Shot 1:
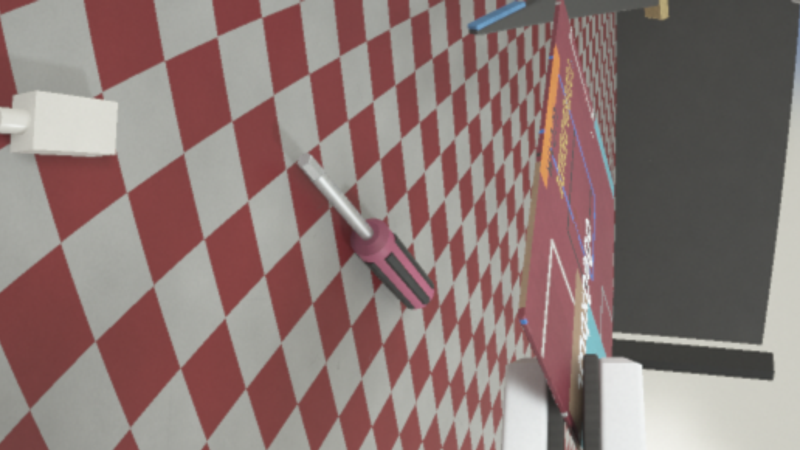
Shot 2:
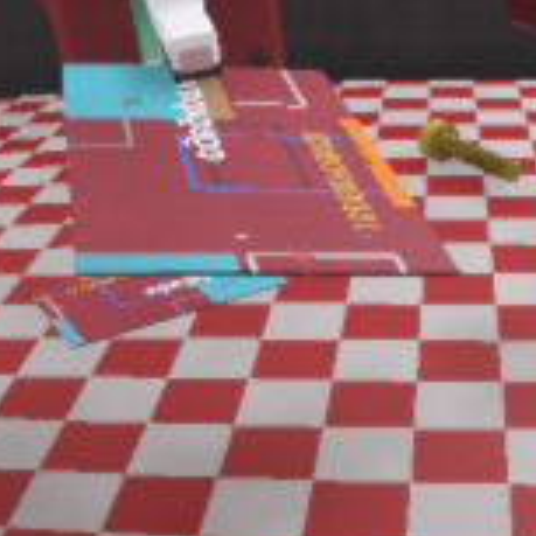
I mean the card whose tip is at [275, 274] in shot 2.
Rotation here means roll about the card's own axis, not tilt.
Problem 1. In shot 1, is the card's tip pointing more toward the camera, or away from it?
Away

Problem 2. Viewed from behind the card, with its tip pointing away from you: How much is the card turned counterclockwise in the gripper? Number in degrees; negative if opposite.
13

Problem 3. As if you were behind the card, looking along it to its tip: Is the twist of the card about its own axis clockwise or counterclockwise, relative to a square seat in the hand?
Counterclockwise
